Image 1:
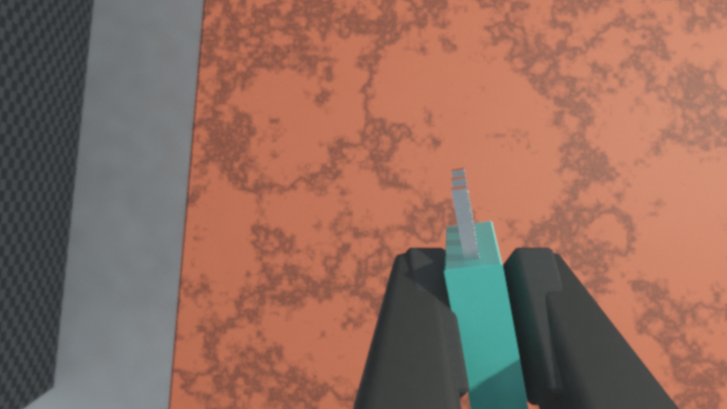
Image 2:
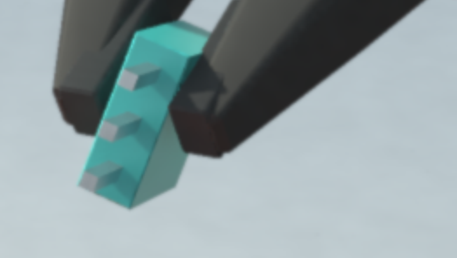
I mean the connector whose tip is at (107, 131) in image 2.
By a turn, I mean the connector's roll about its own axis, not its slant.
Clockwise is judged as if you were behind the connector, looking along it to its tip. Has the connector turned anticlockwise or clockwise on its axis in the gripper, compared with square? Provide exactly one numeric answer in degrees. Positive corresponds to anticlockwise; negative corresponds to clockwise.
16
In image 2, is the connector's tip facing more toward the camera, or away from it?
toward
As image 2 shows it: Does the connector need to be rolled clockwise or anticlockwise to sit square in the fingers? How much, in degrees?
anticlockwise, 16°
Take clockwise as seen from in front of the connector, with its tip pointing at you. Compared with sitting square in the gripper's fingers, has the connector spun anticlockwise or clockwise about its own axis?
clockwise
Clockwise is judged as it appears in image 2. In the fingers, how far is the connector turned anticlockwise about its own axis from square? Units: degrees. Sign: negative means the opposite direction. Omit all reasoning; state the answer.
-16
